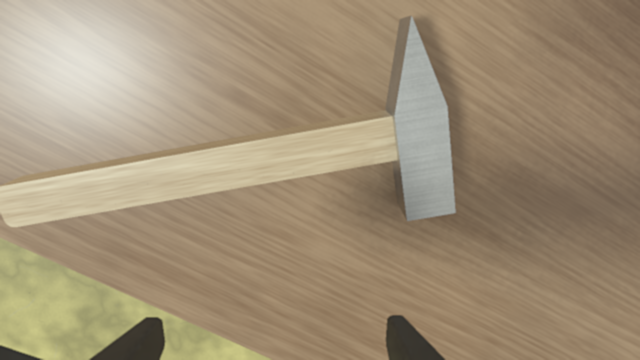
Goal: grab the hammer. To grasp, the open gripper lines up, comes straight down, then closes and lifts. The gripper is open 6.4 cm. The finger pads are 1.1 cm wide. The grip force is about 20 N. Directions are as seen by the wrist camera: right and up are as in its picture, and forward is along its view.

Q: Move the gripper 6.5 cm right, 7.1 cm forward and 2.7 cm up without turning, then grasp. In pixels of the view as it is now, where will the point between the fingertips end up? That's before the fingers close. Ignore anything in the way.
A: [431, 215]

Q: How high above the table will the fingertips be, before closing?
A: 2.5 cm

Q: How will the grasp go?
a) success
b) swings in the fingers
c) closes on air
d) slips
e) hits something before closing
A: c
